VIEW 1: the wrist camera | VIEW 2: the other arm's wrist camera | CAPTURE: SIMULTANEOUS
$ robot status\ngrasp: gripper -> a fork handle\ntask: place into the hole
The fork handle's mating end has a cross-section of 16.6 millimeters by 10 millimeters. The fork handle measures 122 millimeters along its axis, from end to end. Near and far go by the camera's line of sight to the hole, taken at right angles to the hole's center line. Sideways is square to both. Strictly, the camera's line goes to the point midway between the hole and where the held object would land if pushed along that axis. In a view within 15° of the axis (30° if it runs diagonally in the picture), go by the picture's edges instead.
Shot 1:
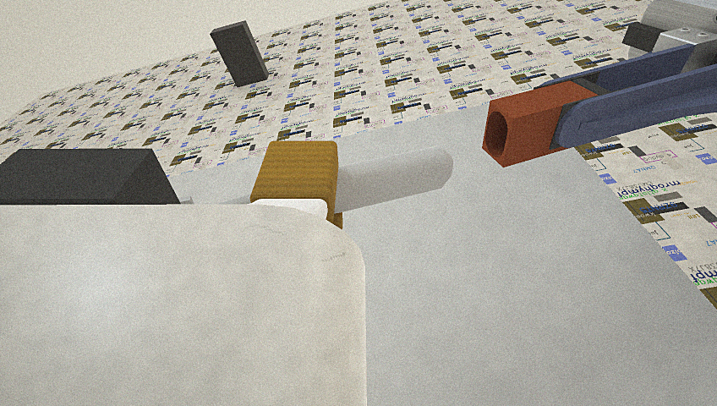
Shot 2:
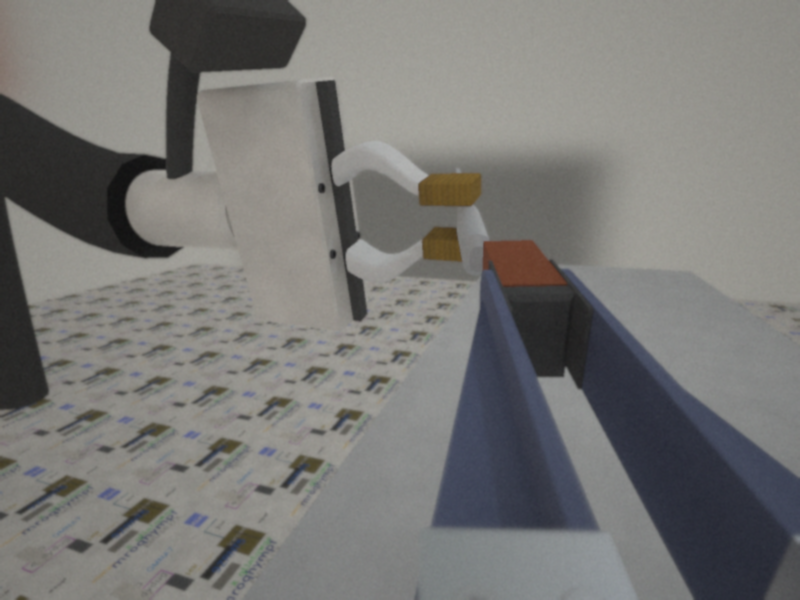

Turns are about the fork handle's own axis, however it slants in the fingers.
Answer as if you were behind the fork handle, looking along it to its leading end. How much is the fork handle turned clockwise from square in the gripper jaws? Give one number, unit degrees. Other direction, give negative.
-2
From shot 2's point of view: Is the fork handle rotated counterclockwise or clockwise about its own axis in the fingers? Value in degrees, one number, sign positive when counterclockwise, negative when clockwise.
-2
